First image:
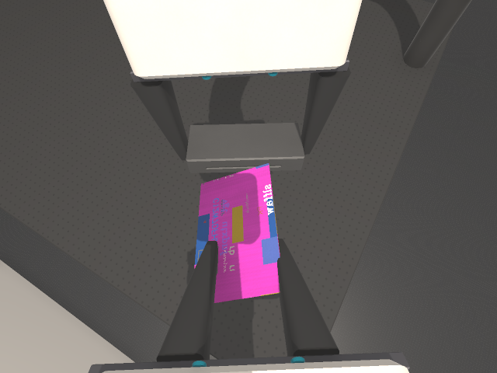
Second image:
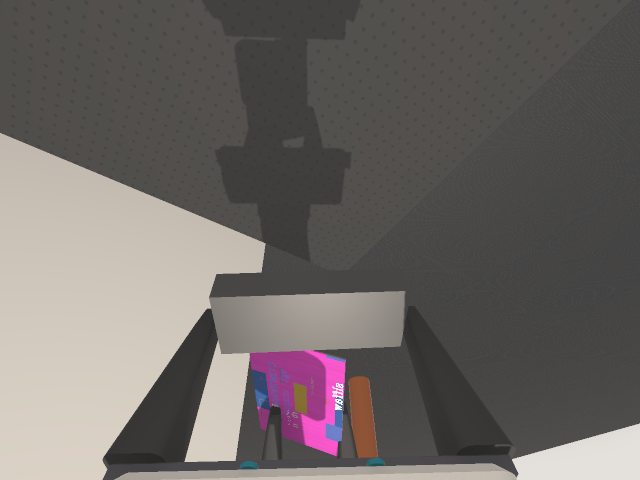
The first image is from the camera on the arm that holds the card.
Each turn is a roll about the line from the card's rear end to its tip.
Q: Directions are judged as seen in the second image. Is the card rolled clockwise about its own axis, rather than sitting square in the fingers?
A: yes

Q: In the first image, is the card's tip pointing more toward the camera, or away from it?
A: away

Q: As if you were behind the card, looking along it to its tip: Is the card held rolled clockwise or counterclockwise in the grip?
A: counterclockwise
